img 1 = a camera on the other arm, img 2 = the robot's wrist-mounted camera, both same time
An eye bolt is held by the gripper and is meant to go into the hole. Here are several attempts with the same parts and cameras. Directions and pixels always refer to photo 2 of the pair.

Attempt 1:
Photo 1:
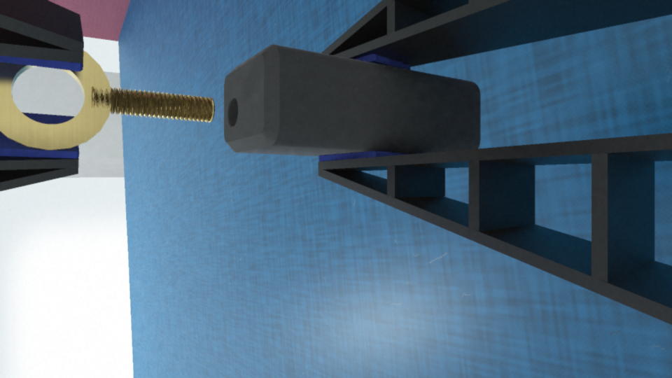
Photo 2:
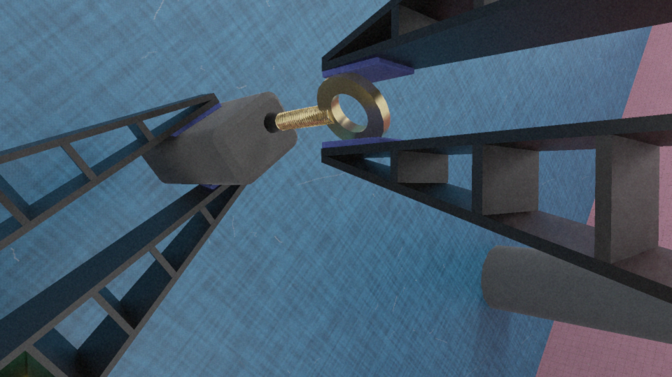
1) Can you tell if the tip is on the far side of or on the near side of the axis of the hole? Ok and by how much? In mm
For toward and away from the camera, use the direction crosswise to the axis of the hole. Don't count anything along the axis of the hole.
0.0 mm
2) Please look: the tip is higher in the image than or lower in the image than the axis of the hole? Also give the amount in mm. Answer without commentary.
0.0 mm

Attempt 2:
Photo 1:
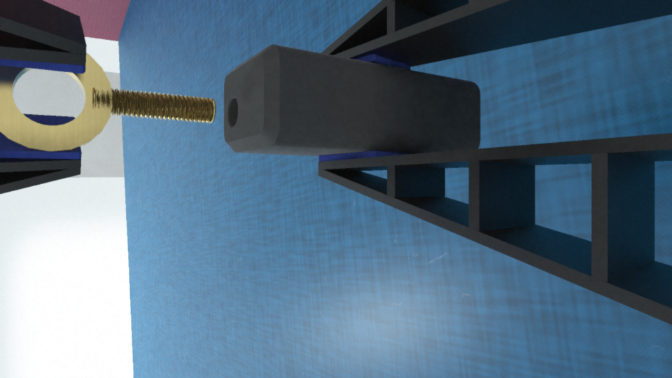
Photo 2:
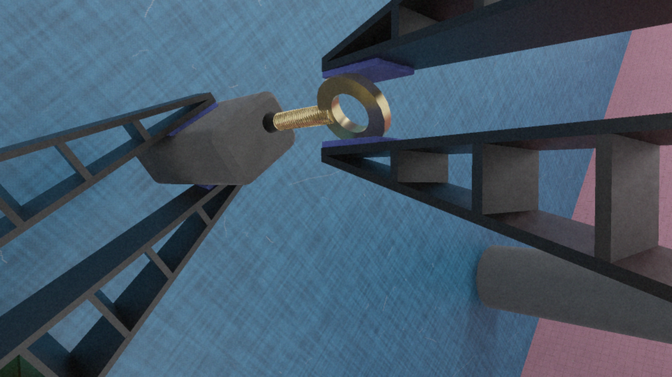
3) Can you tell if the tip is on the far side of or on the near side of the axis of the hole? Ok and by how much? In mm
0.3 mm to the near side
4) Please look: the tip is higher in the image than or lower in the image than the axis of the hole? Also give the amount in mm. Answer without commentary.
0.1 mm higher
